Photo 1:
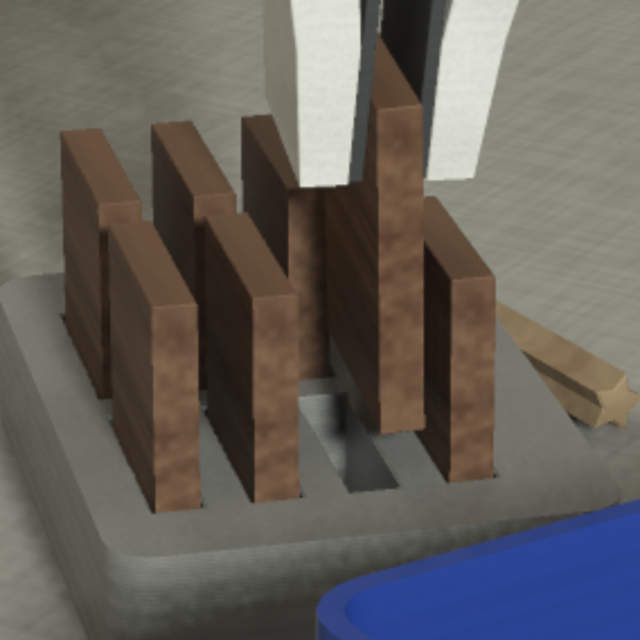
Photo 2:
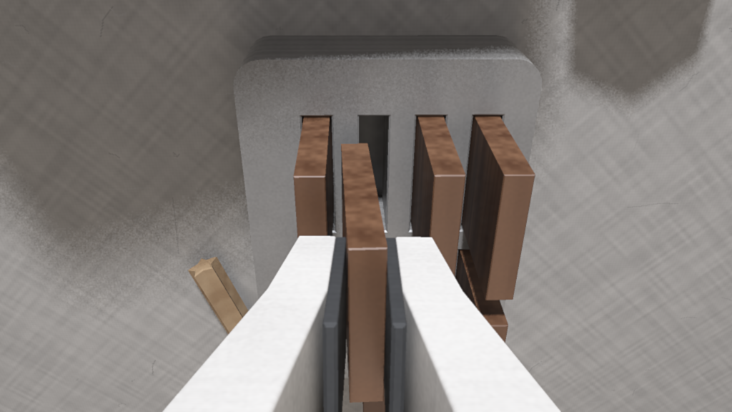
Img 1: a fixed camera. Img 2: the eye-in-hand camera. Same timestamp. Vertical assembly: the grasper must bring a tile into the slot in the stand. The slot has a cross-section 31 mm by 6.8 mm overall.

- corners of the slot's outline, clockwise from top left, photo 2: [358, 116], [389, 116], [385, 231], [359, 231]
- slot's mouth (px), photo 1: [347, 441]
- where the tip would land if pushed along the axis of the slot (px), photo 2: [354, 189]

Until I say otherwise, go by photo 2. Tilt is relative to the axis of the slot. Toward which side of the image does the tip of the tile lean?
Left

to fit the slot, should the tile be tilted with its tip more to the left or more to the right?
right
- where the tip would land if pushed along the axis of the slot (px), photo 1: [374, 427]
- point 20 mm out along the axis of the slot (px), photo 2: [376, 221]
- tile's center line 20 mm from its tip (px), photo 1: [373, 244]

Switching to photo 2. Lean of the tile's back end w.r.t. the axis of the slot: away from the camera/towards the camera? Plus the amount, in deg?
5 deg towards
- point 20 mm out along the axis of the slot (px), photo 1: [347, 301]
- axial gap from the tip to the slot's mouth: 7.1 mm
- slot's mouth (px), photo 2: [373, 177]
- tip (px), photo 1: [374, 378]

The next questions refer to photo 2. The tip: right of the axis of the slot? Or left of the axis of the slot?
left

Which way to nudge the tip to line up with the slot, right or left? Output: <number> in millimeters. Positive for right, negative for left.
4.7

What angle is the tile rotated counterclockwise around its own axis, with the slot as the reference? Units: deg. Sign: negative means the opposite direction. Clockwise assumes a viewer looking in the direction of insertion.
0
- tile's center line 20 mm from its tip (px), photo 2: [358, 247]
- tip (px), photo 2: [354, 204]

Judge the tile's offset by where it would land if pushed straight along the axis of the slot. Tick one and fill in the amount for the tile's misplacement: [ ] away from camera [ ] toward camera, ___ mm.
Away from camera, 3.2 mm

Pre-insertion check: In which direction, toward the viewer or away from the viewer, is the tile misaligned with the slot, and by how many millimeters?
Away from the viewer, 3.2 mm
